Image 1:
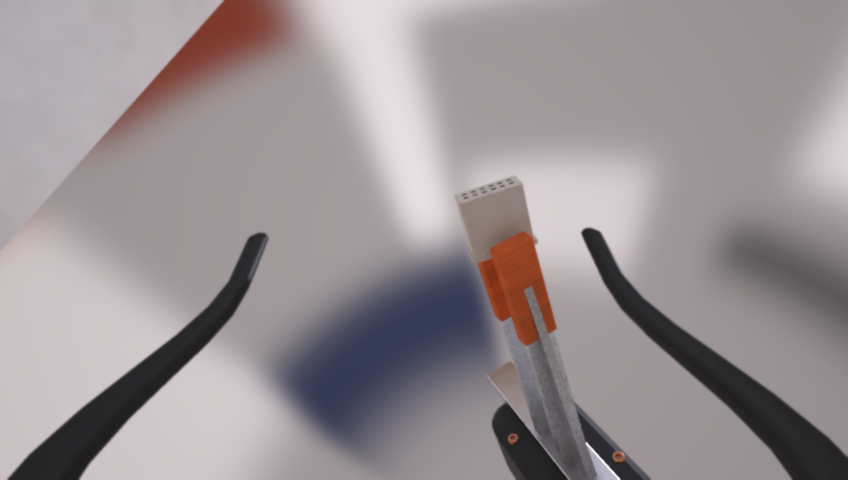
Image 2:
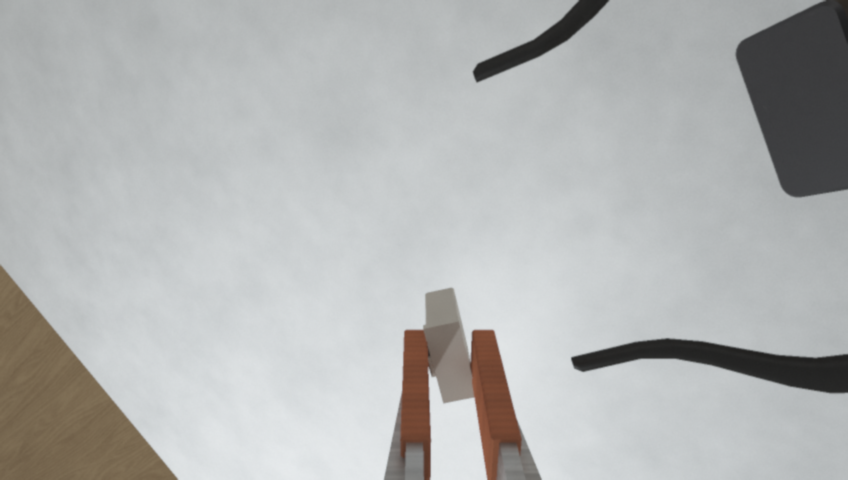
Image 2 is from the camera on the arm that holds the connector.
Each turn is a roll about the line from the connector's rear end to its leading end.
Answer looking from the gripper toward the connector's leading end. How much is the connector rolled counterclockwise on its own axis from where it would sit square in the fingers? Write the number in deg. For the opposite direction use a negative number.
14
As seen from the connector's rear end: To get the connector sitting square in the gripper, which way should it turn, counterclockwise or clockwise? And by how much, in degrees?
14 degrees clockwise
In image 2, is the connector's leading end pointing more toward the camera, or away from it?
away
